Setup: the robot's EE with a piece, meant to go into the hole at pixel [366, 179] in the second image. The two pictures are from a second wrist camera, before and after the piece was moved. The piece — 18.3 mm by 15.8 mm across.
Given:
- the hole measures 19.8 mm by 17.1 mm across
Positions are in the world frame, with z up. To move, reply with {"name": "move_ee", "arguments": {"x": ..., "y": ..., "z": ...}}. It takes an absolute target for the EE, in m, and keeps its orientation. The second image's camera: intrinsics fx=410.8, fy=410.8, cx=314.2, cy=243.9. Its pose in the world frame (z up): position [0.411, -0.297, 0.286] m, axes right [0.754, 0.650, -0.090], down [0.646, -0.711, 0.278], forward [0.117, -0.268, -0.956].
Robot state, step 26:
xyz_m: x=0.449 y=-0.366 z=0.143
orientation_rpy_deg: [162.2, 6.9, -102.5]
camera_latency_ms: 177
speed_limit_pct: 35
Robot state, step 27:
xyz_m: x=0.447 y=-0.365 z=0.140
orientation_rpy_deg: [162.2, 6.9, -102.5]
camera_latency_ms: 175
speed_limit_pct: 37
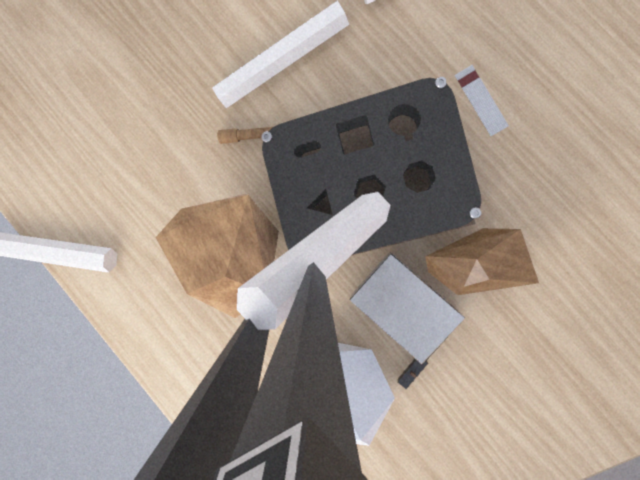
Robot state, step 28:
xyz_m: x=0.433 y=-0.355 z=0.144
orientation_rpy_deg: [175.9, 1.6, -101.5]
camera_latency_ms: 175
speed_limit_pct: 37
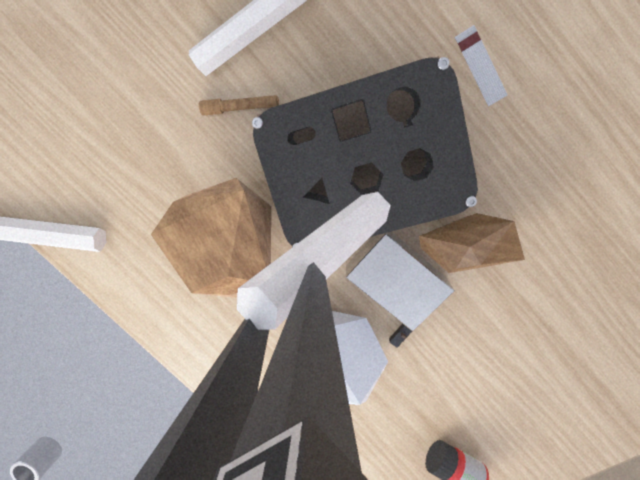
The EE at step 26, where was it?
x=0.449 y=-0.366 z=0.143

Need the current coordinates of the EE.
x=0.433 y=-0.355 z=0.144

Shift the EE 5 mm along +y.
{"name": "move_ee", "arguments": {"x": 0.433, "y": -0.350, "z": 0.144}}
